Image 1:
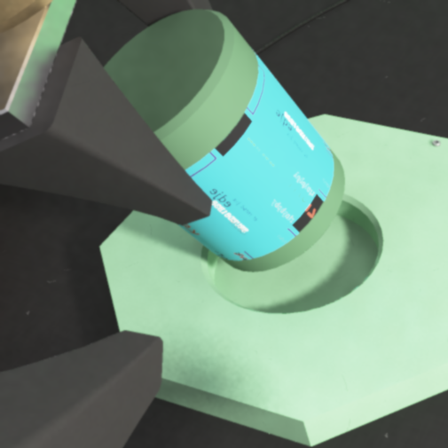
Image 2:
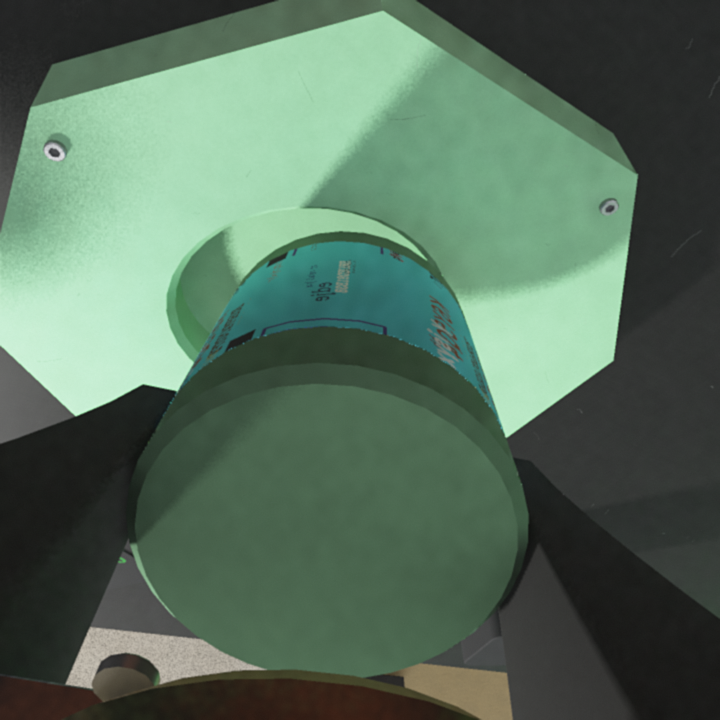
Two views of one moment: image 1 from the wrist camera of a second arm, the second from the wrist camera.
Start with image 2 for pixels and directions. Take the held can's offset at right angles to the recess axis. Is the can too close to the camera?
Yes.
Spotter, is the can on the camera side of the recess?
Yes
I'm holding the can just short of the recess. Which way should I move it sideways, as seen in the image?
Left.
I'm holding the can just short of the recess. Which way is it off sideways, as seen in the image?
Right.
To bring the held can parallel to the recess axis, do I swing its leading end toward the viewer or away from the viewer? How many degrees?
Toward, 25 deg
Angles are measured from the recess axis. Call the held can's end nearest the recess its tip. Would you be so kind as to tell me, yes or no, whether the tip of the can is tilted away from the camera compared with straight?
Yes
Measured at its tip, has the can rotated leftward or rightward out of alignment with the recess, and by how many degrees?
Rightward, 5°
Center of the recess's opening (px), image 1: x=293, y=244
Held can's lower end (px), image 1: x=280, y=208
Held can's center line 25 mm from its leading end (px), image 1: x=241, y=168
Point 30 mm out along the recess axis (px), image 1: x=279, y=185
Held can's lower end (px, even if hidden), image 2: x=345, y=348
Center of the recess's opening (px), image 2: x=310, y=320
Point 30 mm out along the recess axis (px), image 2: x=312, y=415
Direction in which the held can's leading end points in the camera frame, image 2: [0.02, -0.44, 0.90]
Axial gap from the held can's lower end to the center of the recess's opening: 12 mm
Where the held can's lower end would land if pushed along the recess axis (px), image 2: x=342, y=313
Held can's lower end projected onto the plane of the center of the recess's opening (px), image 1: x=286, y=231
